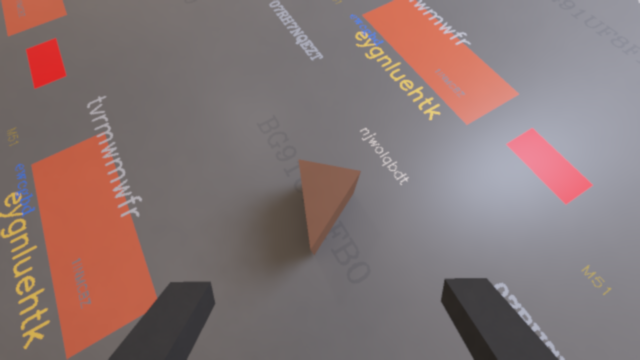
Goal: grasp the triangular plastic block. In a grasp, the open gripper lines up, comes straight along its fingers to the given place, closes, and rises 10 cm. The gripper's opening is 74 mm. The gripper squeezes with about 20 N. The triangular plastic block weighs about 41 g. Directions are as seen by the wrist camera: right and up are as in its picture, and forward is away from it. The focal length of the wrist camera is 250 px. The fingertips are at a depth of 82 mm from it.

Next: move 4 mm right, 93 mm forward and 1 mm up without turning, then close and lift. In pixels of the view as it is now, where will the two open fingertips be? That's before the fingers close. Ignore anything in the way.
(276, 230) and (382, 228)

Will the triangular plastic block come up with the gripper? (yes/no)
yes

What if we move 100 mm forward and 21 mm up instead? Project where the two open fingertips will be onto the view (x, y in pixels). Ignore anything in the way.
(272, 201) and (373, 199)

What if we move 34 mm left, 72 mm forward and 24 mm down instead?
(208, 277) and (328, 275)

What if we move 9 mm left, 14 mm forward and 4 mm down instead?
(205, 283) and (398, 280)
